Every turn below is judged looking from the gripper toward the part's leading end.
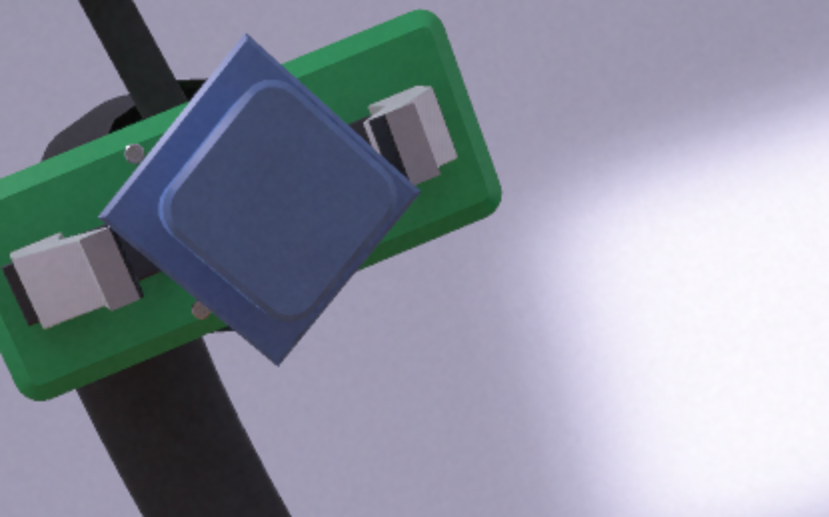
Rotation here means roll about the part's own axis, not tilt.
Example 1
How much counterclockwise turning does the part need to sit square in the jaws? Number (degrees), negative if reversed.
28
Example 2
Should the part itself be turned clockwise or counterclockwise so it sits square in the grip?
counterclockwise
